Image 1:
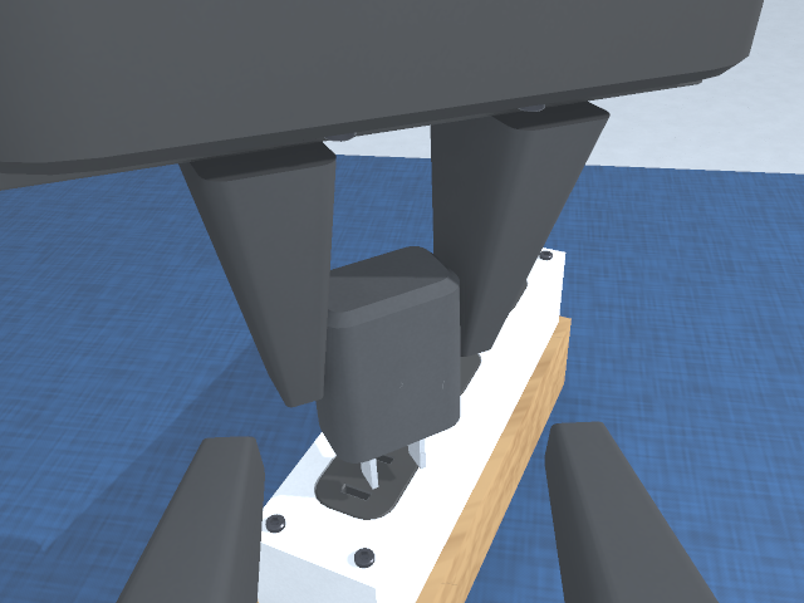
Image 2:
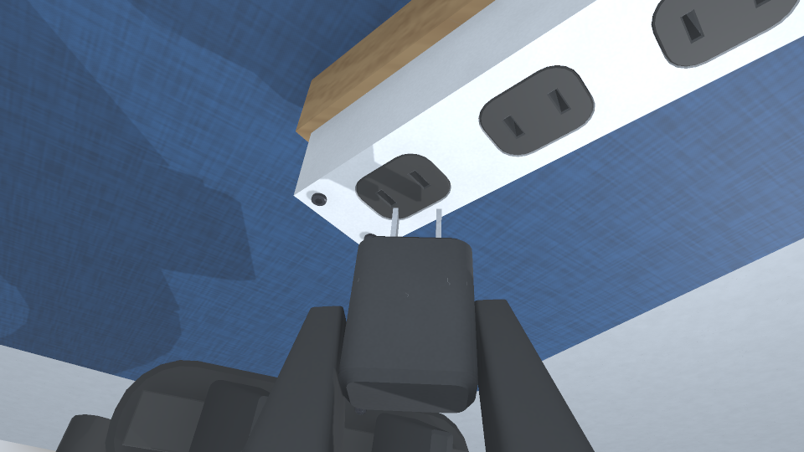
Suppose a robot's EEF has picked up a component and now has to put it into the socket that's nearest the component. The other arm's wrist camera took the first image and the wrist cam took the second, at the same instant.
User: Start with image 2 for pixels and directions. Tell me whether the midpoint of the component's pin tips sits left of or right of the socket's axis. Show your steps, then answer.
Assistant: Tip at (417, 214), socket at (402, 189)
Gap along the axis ≈ 4.6 mm
Pushed straight in, it lands at (417, 203)
Its miss has a component of 16.0 px right
Scale that way ≈ 3.34 px/mm
Offset = 16.0 / 3.34 = 4.8 mm
Answer: Right

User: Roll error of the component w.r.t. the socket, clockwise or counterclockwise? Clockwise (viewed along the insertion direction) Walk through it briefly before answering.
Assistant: Across its tip, its midline runs from (393, 214) to (441, 215)
Matched to the socket, that would run from (399, 224) to (436, 204)
So it's rolled about 38° clockwise
Answer: Clockwise

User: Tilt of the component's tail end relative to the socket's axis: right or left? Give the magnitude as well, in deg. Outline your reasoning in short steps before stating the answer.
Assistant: Tip at (417, 214)
50 mm back along its center line: (408, 373)
If it were straight, that would be at (411, 374)
The difference has a component of 2.4 px left
At about 4.36 px/mm, that's 2.4 / 4.36 = 0.6 mm
Its tail end leans asin(0.6 / 50) = 1° that way, so its tip points right
Answer: Left, 1°

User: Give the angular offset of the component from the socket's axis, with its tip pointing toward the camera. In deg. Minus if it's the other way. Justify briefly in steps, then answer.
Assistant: If it were straight, the component would be seen about 47° from end-on
It's seen about 47° from end-on
Its tail end leans 47 - 47 = 0°
Answer: 0

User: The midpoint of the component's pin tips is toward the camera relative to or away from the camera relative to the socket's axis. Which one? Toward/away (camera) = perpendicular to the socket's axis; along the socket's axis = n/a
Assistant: Away

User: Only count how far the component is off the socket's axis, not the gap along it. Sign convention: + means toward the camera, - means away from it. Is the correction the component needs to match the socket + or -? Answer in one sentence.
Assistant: The correction is +.
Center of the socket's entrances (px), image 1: (368, 473)
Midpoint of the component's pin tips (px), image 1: (394, 470)
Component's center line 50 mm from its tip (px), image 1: (380, 300)
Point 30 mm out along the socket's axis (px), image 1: (360, 382)
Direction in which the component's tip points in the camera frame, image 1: [0.05, 0.82, 0.57]
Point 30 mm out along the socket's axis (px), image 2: (396, 271)
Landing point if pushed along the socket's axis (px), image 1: (394, 483)

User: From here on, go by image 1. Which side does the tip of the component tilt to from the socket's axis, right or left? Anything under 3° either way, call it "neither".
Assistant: neither
